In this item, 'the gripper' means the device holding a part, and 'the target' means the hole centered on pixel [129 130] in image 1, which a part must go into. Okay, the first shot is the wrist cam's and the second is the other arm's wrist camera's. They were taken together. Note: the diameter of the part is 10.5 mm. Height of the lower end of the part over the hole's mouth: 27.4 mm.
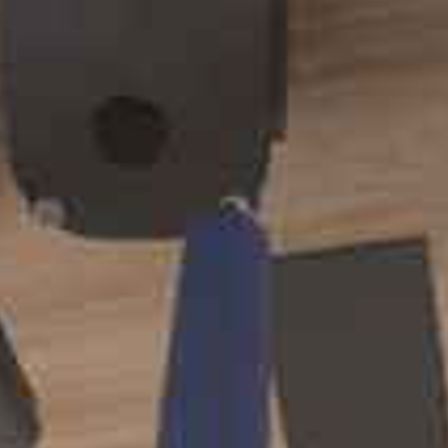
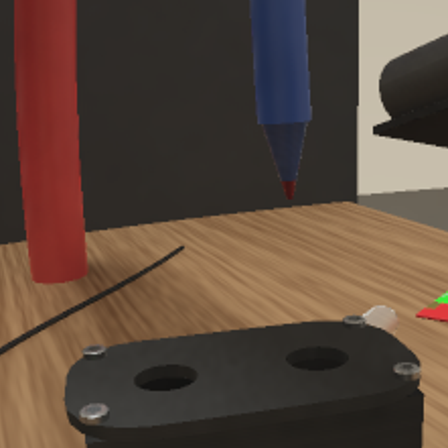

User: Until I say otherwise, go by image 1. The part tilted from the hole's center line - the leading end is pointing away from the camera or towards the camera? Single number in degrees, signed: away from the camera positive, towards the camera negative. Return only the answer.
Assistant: 3
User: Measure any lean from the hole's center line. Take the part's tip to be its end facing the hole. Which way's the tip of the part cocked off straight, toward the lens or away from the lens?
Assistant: Away
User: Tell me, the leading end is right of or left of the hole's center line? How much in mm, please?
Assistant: 16 mm right
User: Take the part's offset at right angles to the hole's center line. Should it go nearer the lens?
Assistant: No
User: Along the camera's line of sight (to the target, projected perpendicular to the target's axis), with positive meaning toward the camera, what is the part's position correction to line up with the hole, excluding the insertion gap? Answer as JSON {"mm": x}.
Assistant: {"mm": -4}
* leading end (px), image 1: x=230, y=202
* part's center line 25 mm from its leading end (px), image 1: x=224, y=282
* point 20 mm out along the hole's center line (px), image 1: x=112, y=185
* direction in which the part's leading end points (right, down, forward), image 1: [-0.05, -0.59, 0.81]
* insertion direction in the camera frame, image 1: [-0.02, -0.63, 0.78]
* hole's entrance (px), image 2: x=317, y=358
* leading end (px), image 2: x=289, y=199
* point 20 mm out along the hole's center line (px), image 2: x=315, y=254
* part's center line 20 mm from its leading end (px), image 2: x=283, y=98
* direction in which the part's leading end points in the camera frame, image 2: [0.05, 0.95, 0.32]
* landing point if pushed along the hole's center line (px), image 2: x=293, y=330
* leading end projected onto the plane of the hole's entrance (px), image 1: x=240, y=126
